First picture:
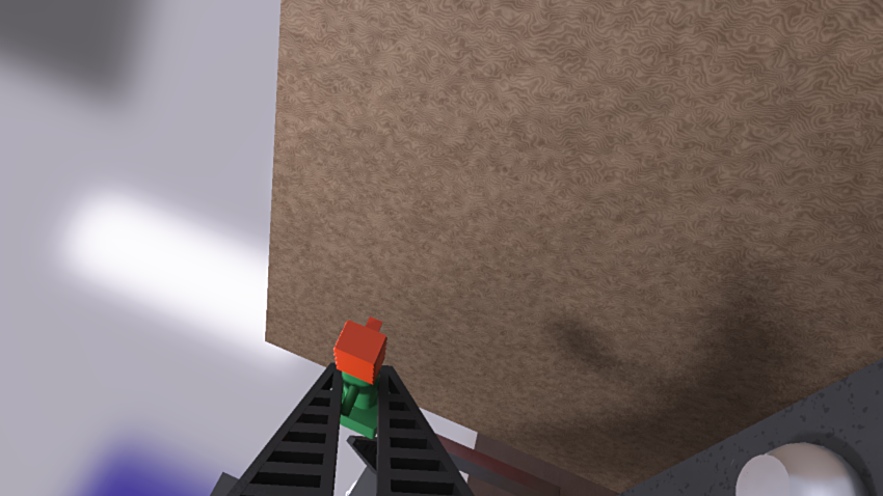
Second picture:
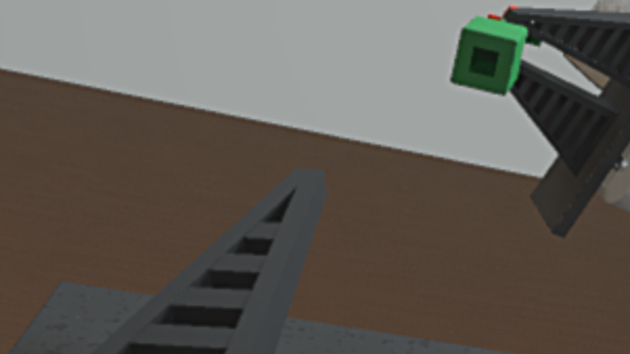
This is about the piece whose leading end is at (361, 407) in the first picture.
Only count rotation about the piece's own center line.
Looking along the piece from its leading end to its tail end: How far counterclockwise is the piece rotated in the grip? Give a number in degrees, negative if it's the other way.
21

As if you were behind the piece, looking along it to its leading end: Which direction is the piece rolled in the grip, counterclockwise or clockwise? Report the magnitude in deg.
clockwise, 21 degrees
